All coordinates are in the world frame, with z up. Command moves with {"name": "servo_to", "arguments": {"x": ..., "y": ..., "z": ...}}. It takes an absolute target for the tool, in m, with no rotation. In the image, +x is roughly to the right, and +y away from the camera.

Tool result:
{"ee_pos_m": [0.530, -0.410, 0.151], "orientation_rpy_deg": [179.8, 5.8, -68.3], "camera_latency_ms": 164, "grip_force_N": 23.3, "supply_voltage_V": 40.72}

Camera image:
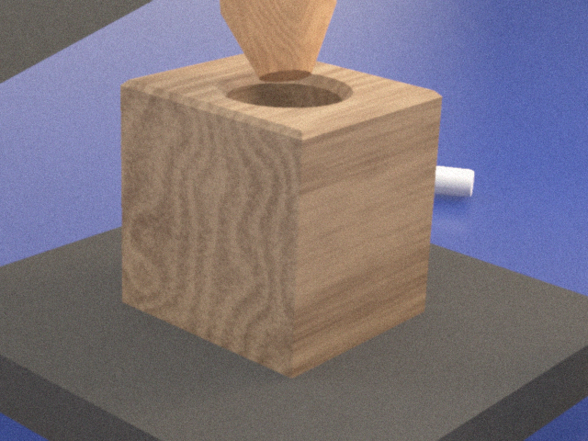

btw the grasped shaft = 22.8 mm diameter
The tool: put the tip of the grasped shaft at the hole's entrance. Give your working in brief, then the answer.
Now at [0.530, -0.410, 0.151]
Move by [0.000, 0.002, -0.003]
x: 0.530 + 0.000 = 0.530
y: -0.410 + 0.002 = -0.408
z: 0.151 - 0.003 = 0.148
Final answer: {"name": "servo_to", "arguments": {"x": 0.530, "y": -0.408, "z": 0.148}}

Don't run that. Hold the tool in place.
{"name": "servo_to", "arguments": {"x": 0.530, "y": -0.410, "z": 0.151}}
